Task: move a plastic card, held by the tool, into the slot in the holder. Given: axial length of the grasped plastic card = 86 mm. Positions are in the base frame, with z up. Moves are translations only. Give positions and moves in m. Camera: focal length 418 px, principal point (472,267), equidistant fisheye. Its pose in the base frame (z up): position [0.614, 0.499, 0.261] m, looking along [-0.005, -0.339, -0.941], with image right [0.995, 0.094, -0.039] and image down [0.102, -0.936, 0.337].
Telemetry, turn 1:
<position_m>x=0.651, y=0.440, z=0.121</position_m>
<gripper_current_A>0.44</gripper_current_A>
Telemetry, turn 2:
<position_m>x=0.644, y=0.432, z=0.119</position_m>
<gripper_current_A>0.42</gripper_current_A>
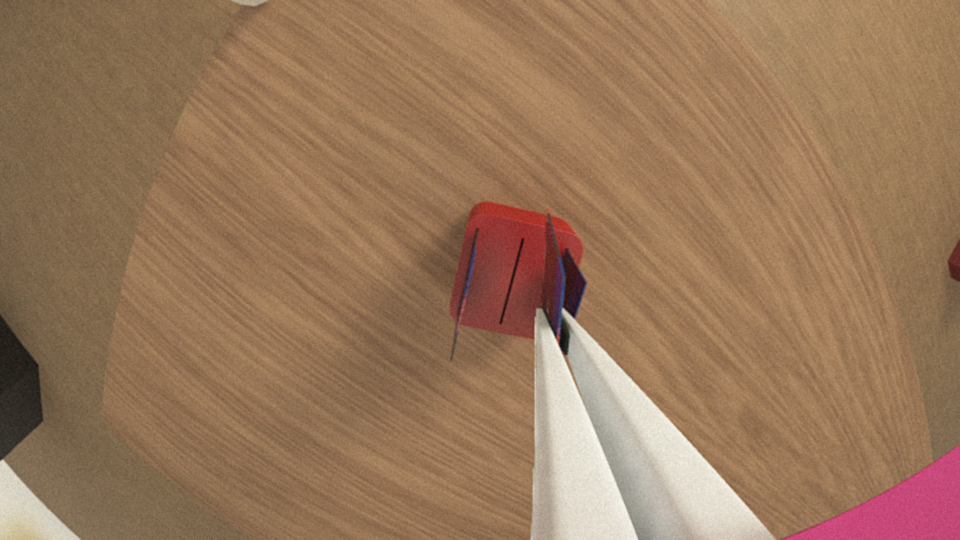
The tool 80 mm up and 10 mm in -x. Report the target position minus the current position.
x=-0.010, y=0.000, z=0.080
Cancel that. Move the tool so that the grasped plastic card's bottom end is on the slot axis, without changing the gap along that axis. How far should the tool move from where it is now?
x=-0.013, y=-0.023, z=0.000
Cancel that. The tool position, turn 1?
x=0.651, y=0.440, z=0.121
